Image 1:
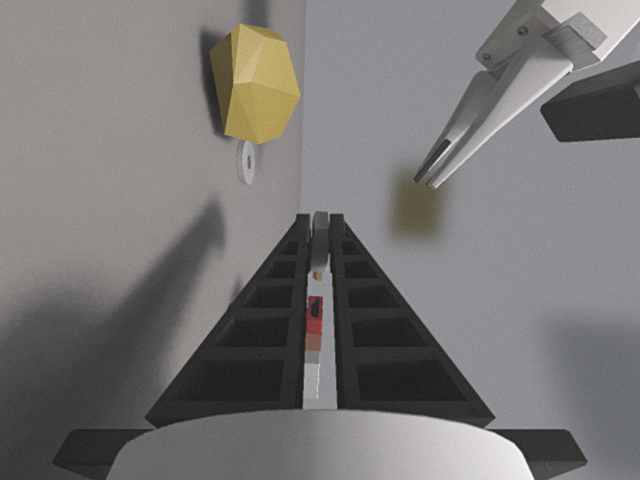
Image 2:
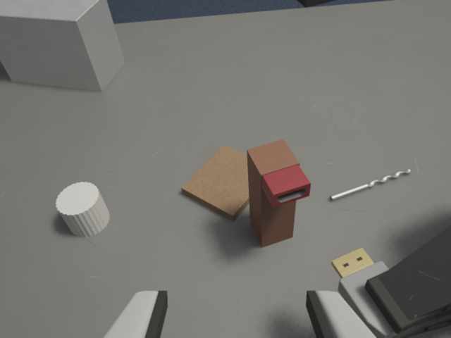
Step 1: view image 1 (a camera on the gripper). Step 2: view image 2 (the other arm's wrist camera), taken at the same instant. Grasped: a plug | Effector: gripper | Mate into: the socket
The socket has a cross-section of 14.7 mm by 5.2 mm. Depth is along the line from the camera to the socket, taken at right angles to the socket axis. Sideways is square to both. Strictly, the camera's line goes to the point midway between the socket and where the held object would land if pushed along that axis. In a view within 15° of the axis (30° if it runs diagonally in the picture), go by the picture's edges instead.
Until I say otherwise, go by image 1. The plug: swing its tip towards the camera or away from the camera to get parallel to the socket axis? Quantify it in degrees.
Towards, 3°
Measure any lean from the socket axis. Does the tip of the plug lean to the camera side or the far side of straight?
It leans to the far side, by 3°.
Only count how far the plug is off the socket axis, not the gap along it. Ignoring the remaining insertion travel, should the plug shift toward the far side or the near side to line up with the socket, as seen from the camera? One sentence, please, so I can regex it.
It should shift toward the far side.
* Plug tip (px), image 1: (317, 271)
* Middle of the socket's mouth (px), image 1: (314, 307)
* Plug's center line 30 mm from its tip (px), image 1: (321, 224)
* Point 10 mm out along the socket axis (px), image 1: (315, 296)
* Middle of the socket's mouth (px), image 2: (291, 195)
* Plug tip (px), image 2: (345, 256)
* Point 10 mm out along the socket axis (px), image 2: (301, 211)
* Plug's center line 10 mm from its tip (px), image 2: (360, 276)
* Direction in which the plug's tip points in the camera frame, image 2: [-0.37, -0.64, 0.67]
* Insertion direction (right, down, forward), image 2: [-0.32, -0.68, 0.66]
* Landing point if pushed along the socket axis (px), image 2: (304, 191)
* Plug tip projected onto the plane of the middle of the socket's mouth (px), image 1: (314, 316)
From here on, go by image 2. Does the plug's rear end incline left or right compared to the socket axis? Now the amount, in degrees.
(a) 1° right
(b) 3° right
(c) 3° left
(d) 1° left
b
